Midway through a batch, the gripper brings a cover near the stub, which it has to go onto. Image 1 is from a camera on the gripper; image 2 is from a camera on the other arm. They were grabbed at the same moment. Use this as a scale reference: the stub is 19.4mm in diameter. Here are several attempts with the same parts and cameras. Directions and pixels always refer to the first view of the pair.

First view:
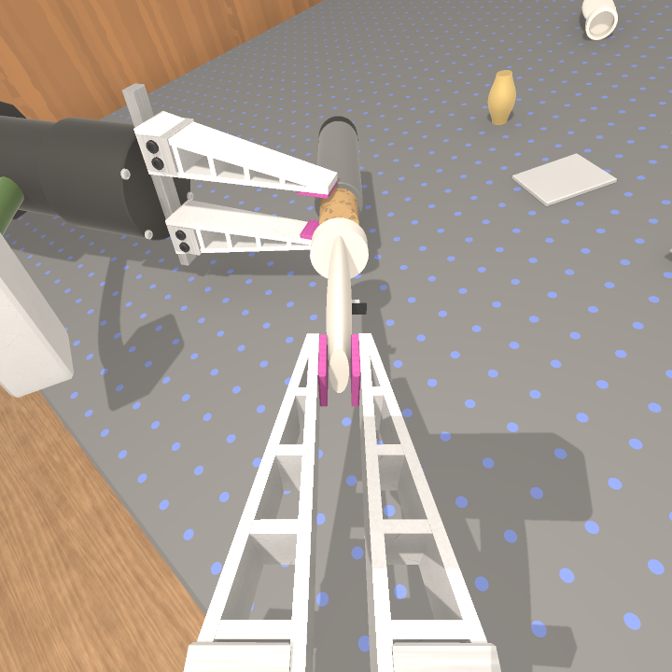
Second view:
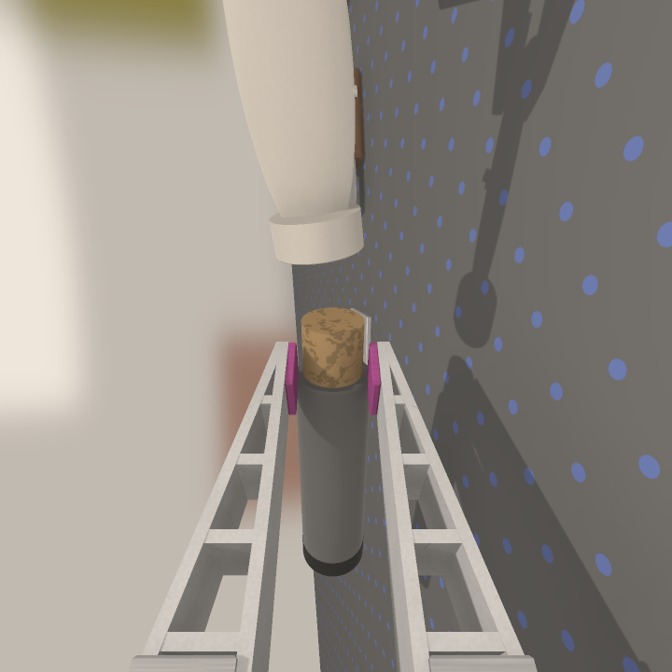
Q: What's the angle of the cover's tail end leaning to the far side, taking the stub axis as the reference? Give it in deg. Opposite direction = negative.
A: -7
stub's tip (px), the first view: (339, 225)

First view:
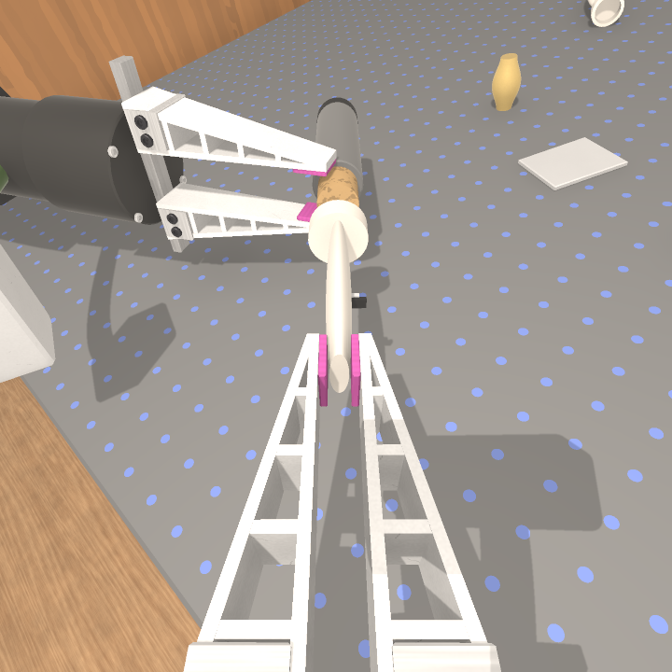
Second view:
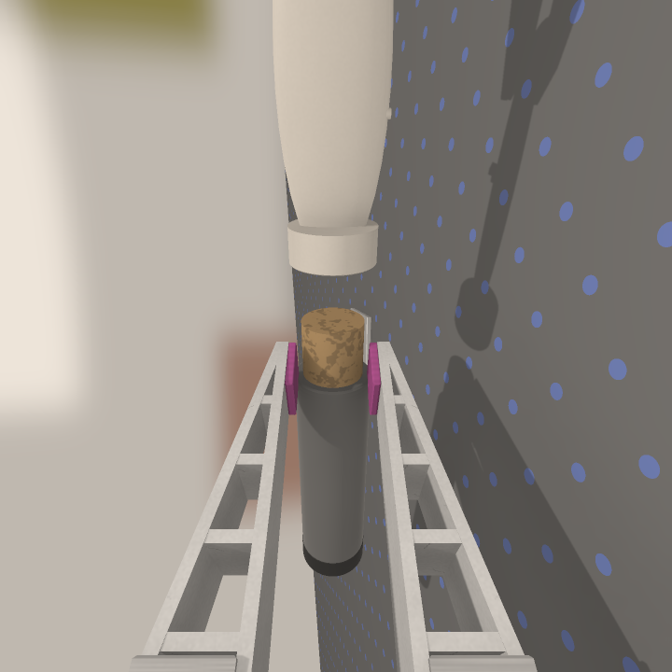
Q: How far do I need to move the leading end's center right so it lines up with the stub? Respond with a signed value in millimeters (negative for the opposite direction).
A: 0
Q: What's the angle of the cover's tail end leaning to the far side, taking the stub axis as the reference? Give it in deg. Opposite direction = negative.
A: 0
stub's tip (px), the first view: (337, 204)

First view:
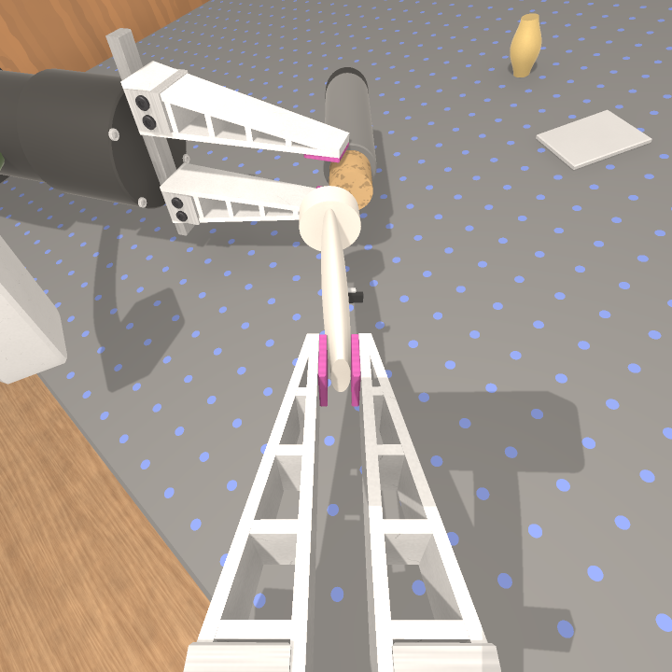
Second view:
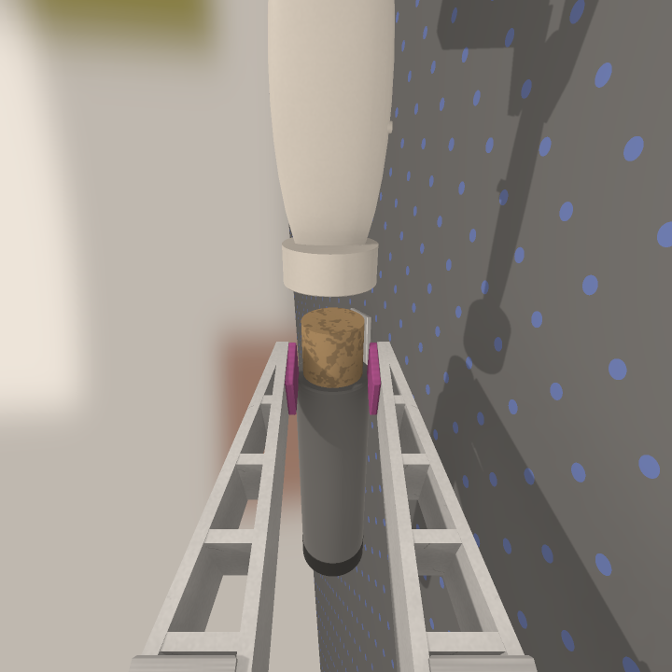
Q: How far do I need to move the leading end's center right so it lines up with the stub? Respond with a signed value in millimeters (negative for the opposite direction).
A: 10
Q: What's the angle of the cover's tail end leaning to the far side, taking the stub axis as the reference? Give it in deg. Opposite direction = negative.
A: 0
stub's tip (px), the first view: (351, 192)

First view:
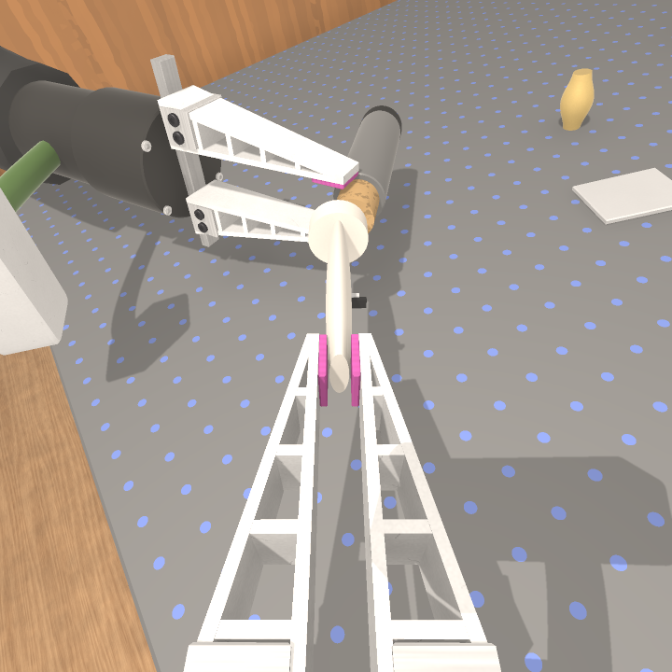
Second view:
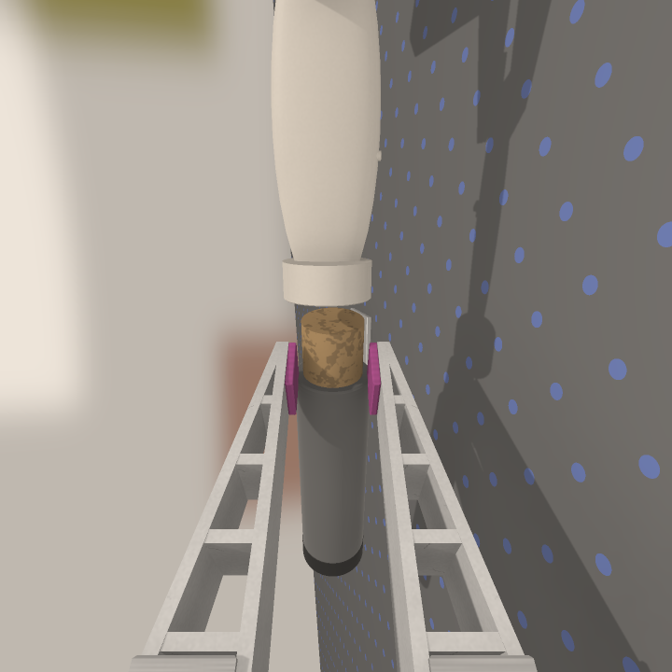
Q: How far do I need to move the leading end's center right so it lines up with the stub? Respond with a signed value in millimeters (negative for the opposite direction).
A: 5
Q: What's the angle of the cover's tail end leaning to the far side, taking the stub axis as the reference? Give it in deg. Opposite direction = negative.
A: -3
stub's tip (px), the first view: (352, 219)

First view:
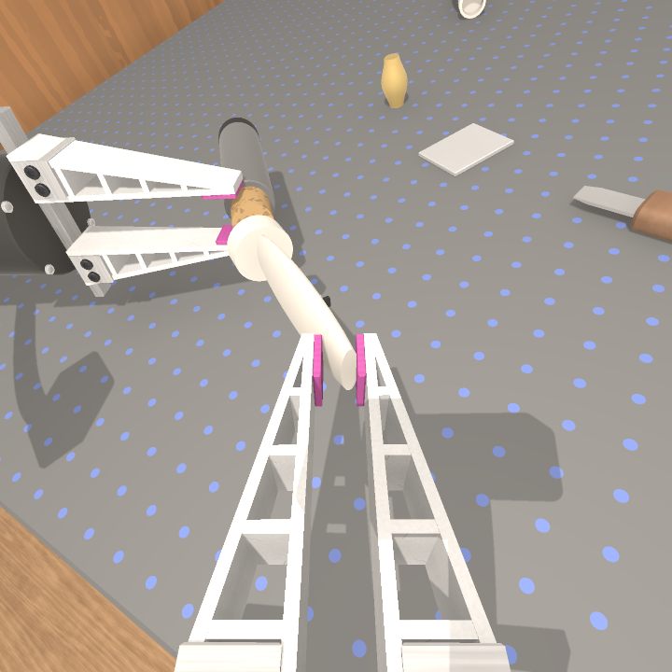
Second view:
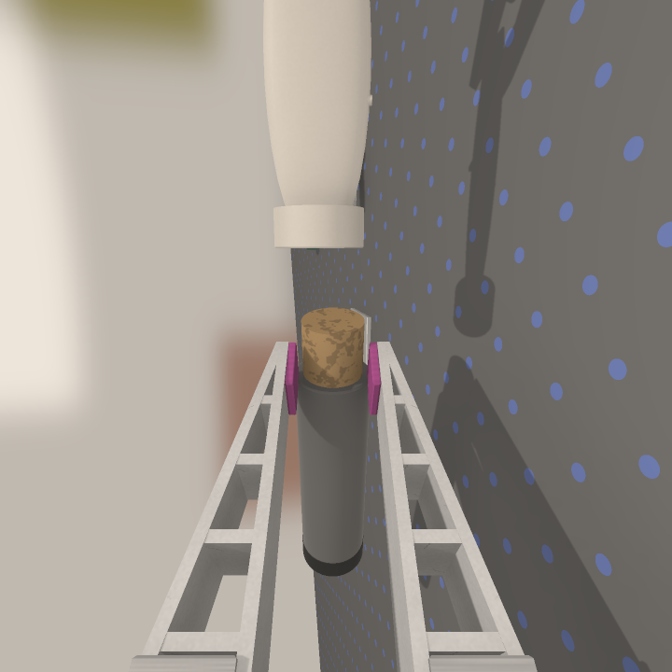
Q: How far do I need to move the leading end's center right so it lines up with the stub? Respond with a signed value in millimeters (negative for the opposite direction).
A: 0
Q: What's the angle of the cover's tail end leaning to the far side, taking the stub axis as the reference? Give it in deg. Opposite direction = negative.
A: -1
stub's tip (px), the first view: (253, 223)
